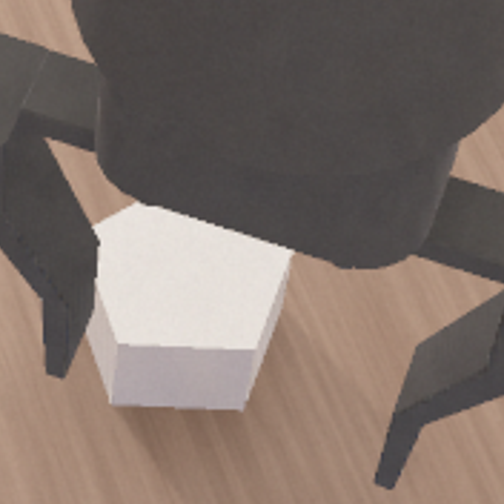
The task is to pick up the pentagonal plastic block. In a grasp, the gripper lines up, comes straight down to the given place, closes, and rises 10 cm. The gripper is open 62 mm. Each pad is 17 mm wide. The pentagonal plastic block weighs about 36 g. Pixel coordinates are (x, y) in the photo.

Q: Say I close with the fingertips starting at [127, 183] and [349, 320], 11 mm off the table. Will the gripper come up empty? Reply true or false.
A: false
